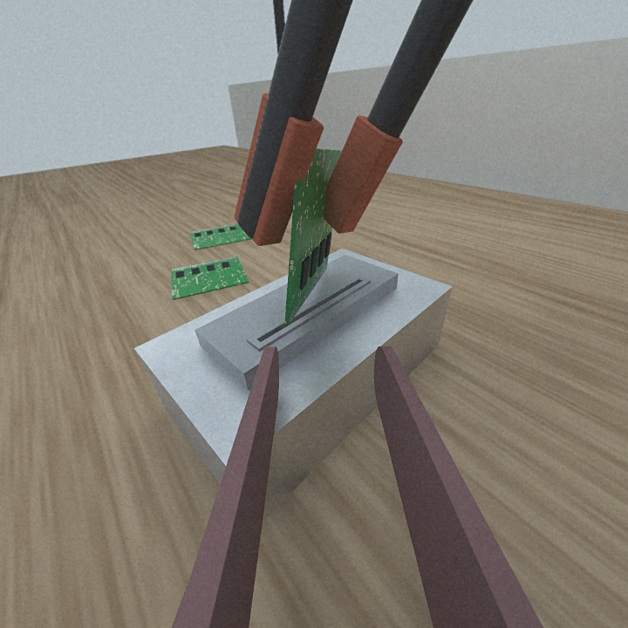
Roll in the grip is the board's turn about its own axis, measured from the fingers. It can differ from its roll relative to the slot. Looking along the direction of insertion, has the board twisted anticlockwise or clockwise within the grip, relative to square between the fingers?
anticlockwise
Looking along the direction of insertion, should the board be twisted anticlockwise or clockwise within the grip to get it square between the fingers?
clockwise
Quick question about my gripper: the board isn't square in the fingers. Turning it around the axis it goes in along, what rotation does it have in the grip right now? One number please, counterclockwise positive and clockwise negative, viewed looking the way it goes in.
31°
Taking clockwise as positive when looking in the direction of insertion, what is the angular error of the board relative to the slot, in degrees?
-31°
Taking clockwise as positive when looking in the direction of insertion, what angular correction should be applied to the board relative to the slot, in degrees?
31°
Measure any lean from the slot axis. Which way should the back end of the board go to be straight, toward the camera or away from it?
Toward the camera, by 6°.
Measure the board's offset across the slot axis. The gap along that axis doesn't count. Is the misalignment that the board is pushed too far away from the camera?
Yes
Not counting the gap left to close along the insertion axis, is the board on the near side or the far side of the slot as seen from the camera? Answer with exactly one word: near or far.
far
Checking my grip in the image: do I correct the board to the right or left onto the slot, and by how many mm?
Right, 2 mm
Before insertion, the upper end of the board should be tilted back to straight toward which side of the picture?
Left
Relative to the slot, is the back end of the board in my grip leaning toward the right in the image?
Yes
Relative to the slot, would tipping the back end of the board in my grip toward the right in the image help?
No
